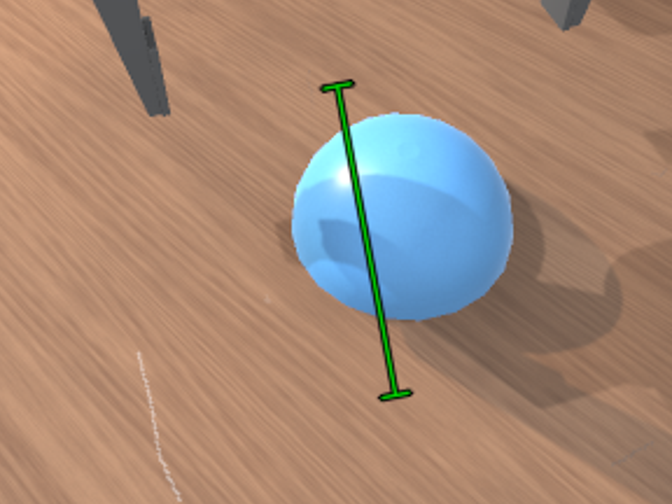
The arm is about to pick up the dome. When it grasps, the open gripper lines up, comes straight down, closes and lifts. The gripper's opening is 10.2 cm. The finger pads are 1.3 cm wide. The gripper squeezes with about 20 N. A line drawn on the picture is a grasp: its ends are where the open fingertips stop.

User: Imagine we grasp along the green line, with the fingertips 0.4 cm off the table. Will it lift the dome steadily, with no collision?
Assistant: Yes.
